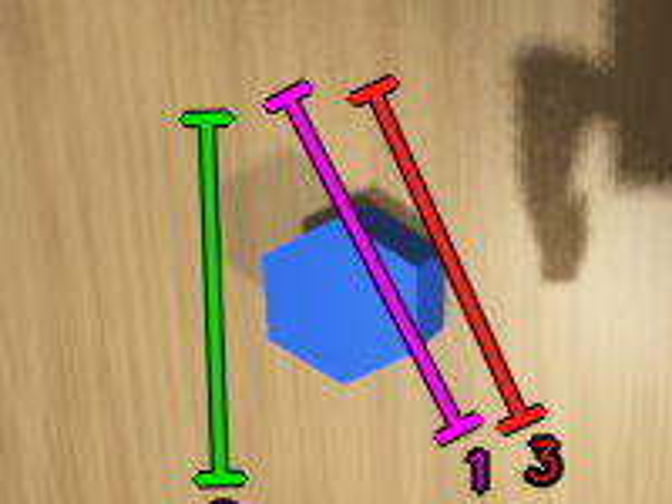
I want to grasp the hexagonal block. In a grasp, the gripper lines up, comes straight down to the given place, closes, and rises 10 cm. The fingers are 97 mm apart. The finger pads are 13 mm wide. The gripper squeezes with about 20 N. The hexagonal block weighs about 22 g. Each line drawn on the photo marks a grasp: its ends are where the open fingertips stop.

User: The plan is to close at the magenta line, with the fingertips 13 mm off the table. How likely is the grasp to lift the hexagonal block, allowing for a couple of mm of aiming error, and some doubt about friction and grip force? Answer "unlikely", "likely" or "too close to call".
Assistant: likely
